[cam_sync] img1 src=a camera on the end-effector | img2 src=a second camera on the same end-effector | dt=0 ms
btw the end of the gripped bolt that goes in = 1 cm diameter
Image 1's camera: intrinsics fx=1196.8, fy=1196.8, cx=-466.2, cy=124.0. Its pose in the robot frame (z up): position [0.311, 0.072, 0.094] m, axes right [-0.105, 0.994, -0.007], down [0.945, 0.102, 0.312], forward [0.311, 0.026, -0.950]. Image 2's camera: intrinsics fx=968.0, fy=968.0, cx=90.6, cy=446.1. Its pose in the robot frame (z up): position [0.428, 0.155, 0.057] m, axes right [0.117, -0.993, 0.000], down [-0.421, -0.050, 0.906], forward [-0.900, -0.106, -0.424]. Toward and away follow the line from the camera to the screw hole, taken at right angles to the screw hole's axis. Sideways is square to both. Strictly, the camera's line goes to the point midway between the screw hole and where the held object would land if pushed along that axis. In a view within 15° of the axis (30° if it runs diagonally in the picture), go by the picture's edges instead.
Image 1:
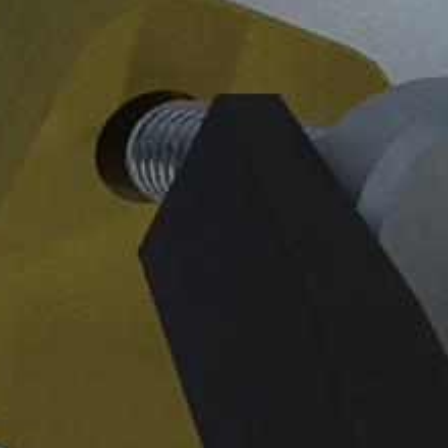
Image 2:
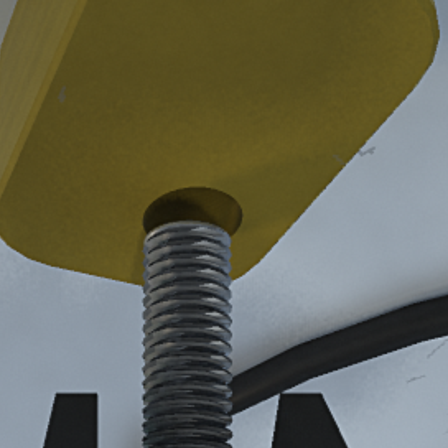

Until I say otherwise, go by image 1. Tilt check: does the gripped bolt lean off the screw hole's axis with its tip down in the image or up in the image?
Down
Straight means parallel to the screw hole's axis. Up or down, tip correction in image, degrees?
Up 10.0°
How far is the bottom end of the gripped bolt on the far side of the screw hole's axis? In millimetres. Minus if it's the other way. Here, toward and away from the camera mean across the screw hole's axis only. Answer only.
0.4
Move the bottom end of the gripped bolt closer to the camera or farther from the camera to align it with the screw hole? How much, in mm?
Closer, 0.4 mm
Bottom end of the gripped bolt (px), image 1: (176, 151)
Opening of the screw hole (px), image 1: (155, 147)
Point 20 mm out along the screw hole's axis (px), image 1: (280, 231)
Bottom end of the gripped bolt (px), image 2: (186, 238)
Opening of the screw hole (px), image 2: (192, 220)
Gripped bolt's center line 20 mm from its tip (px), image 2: (187, 409)
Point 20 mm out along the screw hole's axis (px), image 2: (200, 373)
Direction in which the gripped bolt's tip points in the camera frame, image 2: [0.02, -0.97, 0.24]
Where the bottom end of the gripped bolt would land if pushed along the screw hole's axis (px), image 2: (186, 222)
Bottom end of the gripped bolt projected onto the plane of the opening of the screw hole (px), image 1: (163, 143)
